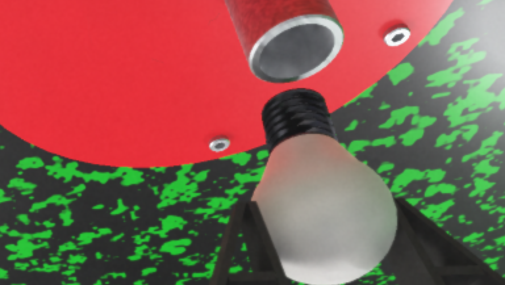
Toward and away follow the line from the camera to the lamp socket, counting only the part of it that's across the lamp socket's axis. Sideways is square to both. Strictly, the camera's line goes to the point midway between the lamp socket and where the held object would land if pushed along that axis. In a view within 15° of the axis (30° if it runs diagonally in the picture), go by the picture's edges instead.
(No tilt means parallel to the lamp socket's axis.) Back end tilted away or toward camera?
toward
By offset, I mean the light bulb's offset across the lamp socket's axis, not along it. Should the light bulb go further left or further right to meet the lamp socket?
right
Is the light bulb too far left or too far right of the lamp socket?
left
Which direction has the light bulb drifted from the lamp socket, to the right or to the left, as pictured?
It has drifted to the left.
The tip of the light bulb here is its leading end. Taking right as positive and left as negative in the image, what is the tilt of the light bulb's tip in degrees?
6°
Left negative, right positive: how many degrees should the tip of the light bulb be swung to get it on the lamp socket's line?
-6°
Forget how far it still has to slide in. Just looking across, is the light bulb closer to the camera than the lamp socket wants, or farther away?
farther away
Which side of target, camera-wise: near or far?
Far.
